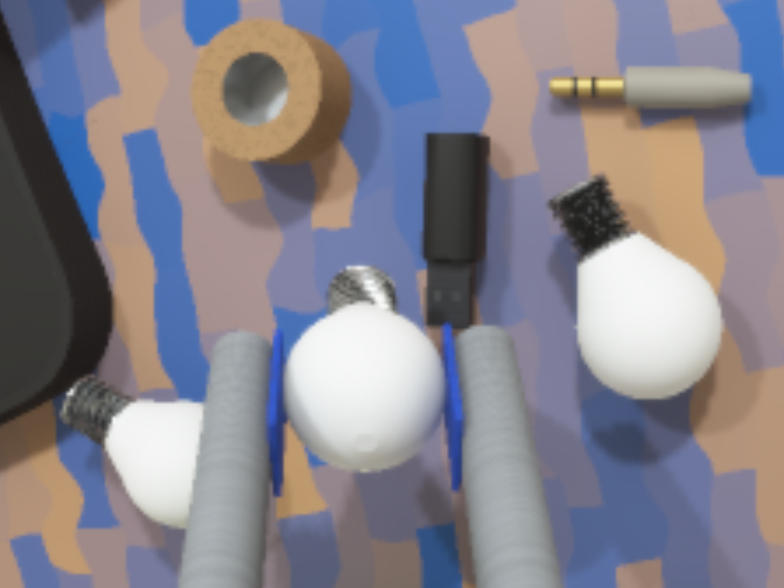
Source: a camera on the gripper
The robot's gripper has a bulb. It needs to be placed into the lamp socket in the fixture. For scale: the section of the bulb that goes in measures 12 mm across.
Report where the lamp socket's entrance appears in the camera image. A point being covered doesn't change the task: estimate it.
(254, 88)
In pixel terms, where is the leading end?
(361, 292)
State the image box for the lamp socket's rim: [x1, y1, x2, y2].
[221, 52, 288, 125]
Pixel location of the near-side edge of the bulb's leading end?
(395, 289)
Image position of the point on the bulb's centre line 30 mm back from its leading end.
(364, 403)
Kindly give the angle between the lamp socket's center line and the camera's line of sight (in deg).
25 degrees
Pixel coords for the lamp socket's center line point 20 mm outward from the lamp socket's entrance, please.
(205, 76)
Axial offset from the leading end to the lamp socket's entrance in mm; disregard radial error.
7.7 mm
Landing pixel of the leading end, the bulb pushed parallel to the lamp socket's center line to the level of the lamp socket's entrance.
(376, 290)
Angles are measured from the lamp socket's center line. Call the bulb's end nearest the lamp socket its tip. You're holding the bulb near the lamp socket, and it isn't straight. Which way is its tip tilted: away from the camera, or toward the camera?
away
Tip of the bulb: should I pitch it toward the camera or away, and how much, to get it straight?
Toward, 23°
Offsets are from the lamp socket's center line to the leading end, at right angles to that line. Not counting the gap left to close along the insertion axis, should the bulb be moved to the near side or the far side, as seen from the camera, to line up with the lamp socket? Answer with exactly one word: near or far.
far
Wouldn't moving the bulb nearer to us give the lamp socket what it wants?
No
